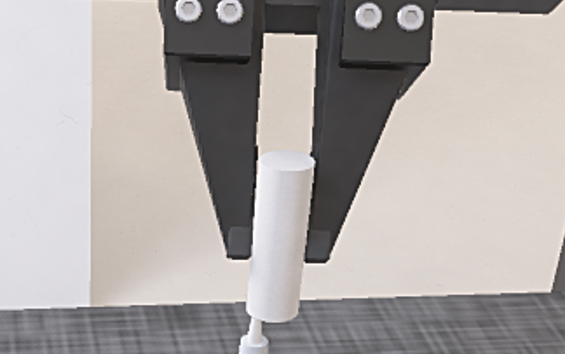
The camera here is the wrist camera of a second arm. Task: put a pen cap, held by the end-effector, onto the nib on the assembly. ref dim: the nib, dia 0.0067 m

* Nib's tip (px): x=256, y=317
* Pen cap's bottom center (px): x=272, y=311
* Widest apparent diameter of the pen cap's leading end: 52 px
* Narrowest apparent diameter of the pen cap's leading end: 24 px
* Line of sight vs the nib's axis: 62°
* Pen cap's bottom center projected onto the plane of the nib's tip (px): x=271, y=320
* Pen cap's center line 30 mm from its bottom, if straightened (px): x=285, y=178
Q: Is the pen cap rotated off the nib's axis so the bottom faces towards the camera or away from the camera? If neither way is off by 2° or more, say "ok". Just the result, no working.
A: ok
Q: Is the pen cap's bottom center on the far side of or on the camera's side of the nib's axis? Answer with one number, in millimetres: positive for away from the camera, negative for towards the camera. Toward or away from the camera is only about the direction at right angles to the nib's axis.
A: -1
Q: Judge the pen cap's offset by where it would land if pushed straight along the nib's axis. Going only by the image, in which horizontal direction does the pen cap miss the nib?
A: Rightward
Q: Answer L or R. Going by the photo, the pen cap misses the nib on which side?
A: R
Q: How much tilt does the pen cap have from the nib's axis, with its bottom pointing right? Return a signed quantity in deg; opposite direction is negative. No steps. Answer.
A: 0
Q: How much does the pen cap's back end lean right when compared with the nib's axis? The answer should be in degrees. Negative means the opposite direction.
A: 0
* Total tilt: 0°
